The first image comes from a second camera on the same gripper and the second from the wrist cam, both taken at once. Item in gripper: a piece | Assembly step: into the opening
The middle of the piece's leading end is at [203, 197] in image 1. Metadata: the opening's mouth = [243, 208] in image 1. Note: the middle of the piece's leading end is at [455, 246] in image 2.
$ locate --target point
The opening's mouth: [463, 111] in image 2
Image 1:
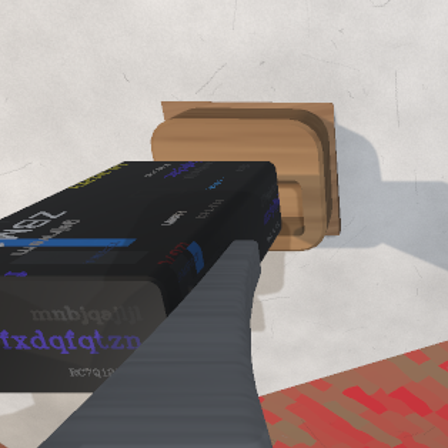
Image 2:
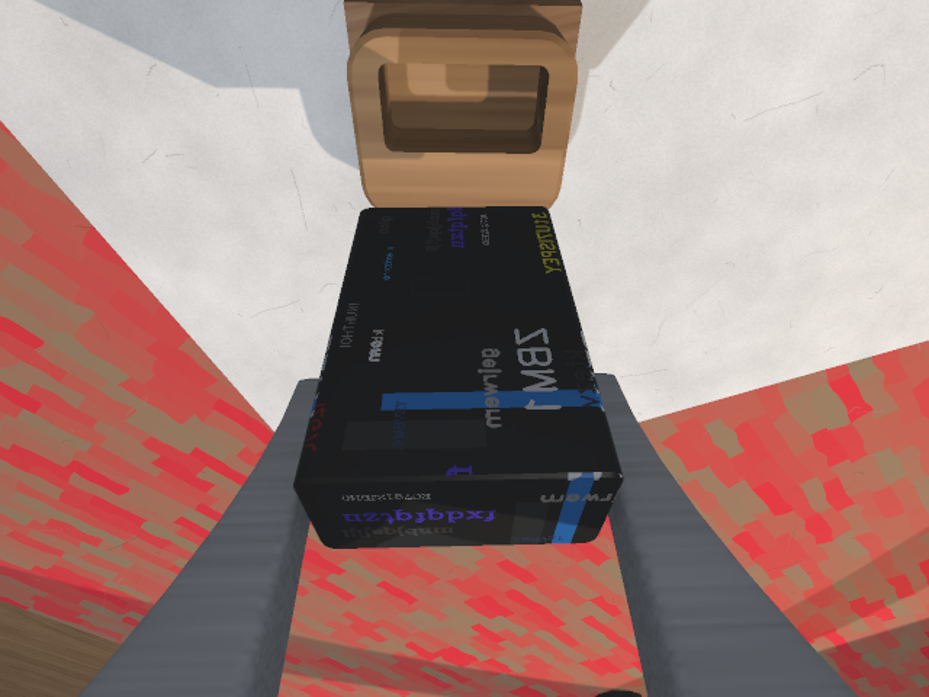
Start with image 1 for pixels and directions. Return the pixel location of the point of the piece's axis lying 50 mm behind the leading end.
[114, 272]
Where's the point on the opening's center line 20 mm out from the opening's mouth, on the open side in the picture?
[228, 229]
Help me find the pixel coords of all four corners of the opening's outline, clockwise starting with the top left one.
[177, 179], [300, 180], [305, 236], [188, 235]
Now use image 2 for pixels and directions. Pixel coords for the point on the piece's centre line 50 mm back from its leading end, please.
[457, 395]
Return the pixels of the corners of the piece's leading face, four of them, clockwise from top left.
[360, 208], [548, 206], [538, 279], [372, 281]
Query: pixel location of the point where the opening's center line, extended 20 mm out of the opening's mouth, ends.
[463, 136]
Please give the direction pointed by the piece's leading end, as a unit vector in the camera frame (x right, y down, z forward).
[-0.02, -0.72, 0.70]
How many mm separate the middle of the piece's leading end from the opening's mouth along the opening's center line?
41 mm
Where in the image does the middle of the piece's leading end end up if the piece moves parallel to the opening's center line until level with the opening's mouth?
[457, 178]
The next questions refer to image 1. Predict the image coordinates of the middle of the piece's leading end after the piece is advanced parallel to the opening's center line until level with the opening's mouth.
[241, 159]
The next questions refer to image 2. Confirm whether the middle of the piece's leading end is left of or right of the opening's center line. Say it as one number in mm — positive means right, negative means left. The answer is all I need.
-2
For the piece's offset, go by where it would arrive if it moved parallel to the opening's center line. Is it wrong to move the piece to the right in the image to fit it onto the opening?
No
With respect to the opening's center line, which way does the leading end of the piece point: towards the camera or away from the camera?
Towards
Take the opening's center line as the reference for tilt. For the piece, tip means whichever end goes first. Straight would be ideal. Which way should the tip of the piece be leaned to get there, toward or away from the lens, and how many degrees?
Away from the lens, 2.1°
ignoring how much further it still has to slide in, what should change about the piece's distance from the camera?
make it closer
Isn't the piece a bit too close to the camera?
No
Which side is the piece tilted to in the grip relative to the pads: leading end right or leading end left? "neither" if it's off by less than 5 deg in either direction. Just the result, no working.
neither
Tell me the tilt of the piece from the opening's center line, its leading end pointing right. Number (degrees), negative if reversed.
-1.4
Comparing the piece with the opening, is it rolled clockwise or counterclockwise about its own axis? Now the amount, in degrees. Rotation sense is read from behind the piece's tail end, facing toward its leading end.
Counterclockwise, 0.9 deg
